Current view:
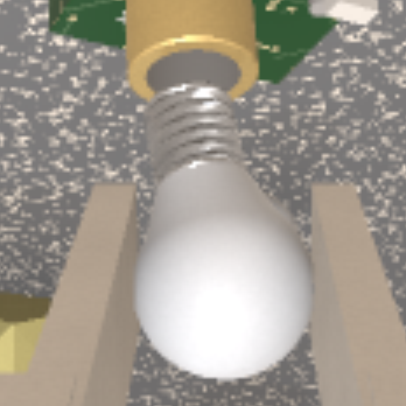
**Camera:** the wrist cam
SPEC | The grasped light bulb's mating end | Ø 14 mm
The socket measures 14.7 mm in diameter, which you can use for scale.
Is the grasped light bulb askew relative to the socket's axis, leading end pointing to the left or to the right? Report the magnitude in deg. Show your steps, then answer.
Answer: Leading end at [186, 105]
30 mm back along its center line: [224, 286]
If it were straight, that would be at [197, 289]
The difference has a component of 27.4 px to the right
At about 7.2 px/mm, that's 27.4 / 7.2 = 3.8 mm
Its back end leans asin(3.8 / 30) = 7° that way, so its leading end points to the left
Answer: 7° left
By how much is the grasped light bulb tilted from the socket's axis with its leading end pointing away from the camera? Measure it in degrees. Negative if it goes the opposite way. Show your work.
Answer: Leading end at [186, 105]
30 mm back along its center line: [224, 286]
If it were straight, that would be at [197, 289]
The difference has a component of 0.7 px further from the camera
At about 2.77 px/mm, that's 0.7 / 2.77 = 0.3 mm
Its back end leans asin(0.3 / 30) = 1° that way, so its leading end points nearer to the camera
Answer: -1
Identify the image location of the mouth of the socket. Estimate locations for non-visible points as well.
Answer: [193, 76]
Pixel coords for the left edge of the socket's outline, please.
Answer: [145, 79]
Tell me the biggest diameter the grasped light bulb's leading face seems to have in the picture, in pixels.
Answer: 88
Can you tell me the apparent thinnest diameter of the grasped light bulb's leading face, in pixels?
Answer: 45
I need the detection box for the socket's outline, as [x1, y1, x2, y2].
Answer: [145, 49, 240, 101]
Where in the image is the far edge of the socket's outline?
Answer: [194, 101]
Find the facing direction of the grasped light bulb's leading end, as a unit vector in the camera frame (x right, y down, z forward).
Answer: [-0.19, -0.85, 0.50]
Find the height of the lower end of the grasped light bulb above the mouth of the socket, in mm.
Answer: 4.7
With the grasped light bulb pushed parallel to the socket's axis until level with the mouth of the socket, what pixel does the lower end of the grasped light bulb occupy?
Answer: [184, 78]
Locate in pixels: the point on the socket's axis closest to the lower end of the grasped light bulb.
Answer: [195, 102]
